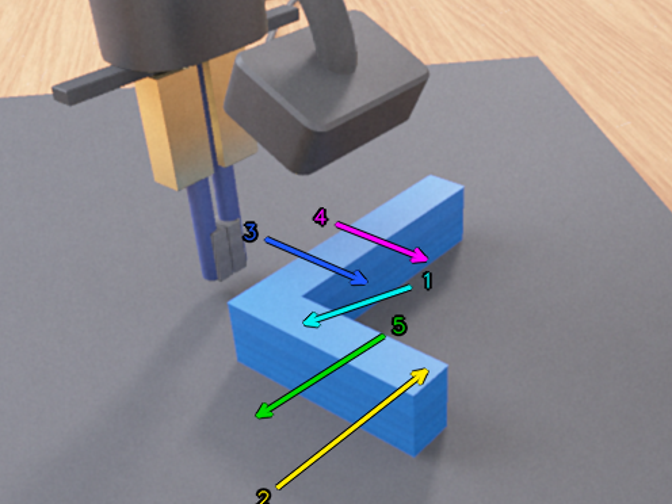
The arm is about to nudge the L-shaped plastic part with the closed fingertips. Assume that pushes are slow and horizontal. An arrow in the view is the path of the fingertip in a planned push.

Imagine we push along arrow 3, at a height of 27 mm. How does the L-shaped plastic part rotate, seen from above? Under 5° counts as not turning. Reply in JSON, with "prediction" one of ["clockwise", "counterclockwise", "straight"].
{"prediction": "straight"}

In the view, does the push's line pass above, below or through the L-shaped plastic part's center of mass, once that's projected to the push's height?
Through it

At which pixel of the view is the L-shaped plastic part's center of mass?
(357, 300)

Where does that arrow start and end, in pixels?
From (267, 239) to (364, 281)
